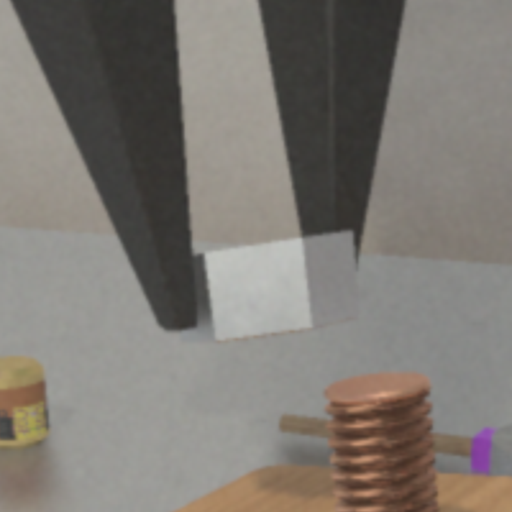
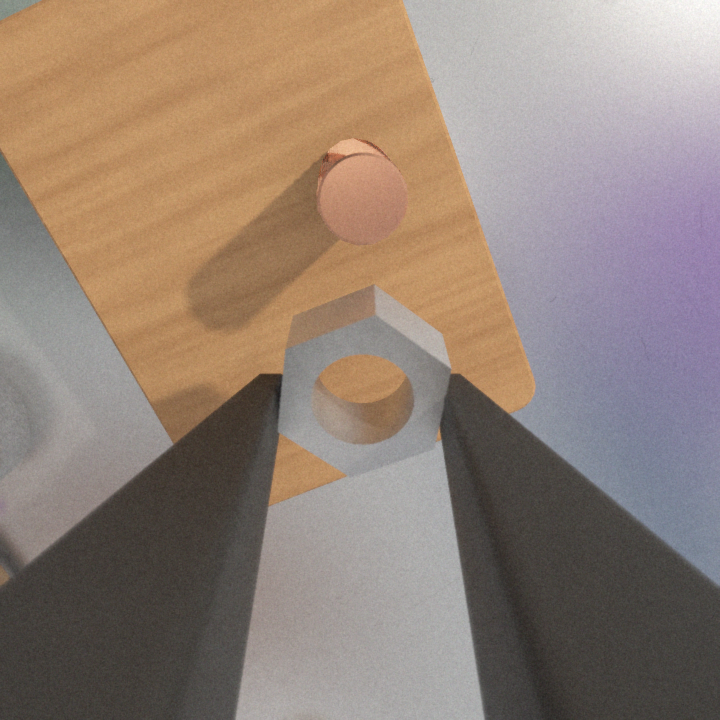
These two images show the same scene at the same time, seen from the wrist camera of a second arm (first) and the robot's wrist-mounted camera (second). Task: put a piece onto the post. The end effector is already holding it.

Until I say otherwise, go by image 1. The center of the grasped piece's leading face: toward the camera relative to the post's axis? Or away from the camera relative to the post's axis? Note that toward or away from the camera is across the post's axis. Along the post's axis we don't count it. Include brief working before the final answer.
Leading end at (269, 330), post at (376, 383)
Gap along the axis ≈ 6.1 mm
Pushed straight on, it lands at (273, 367)
Its miss has a component of 28.2 px away from the camera
Scale that way ≈ 1.26 px/mm
Offset = 28.2 / 1.26 = 22.4 mm
Final answer: away
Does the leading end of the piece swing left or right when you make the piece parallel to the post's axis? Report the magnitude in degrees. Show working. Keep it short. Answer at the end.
Leading end at (269, 330)
10 mm back along its center line: (262, 267)
If it were straight, that would be at (262, 268)
The difference has a component of 0.7 px left
At about 6.25 px/mm, that's 0.7 / 6.25 = 0.1 mm
Its tail end leans asin(0.1 / 10) = 1° that way, so its leading end points right
Final answer: left, 1°
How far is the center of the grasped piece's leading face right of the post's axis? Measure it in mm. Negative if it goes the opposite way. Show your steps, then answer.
Leading end at (269, 330), post at (376, 383)
Gap along the axis ≈ 6.1 mm
Pushed straight on, it lands at (273, 367)
Its miss has a component of 99.8 px left
Scale that way ≈ 6.5 px/mm
Offset = 99.8 / 6.5 = 15.4 mm
Final answer: -15.4
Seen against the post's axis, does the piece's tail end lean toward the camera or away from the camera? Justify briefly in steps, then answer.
If it were straight, the piece would be seen about 81° from end-on
It's seen about 86° from end-on
Its tail end leans 86 - 81 = 5° away from the camera, so its leading end points toward the camera
Final answer: away
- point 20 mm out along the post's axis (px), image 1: (364, 242)
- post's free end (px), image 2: (363, 199)
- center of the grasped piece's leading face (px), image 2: (362, 362)
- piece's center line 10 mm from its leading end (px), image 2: (362, 390)
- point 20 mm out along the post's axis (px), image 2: (369, 221)
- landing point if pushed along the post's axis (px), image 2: (360, 350)
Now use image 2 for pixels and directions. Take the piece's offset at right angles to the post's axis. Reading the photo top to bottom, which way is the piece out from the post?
Toward the bottom
